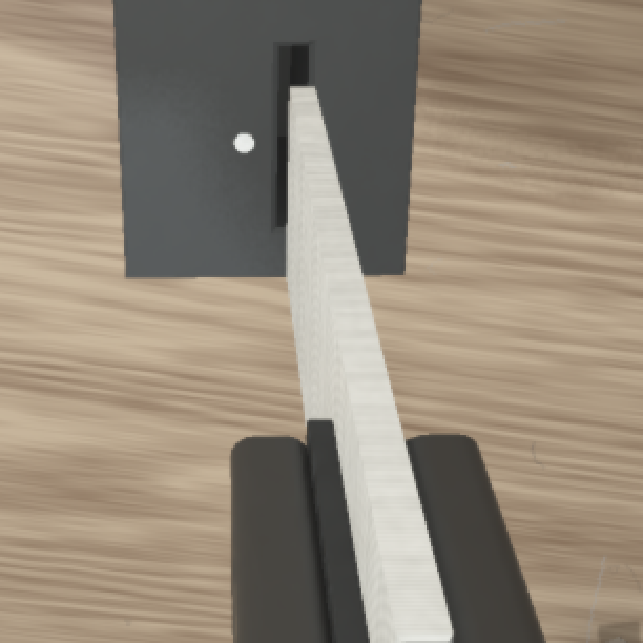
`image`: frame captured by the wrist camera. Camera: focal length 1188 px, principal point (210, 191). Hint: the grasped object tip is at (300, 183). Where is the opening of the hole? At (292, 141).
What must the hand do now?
It's lined up and straight, so push it straight in.
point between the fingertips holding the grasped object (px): (348, 494)
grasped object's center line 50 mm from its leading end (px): (365, 548)
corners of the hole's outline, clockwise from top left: (278, 47), (309, 47), (305, 229), (276, 229)
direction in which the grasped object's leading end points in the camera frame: [0.00, -0.41, 0.91]
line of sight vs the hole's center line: 22 deg
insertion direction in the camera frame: [0.00, -0.41, 0.91]

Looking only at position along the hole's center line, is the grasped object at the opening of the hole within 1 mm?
no
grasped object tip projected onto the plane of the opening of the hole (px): (292, 141)
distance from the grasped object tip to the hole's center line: 0.0 mm
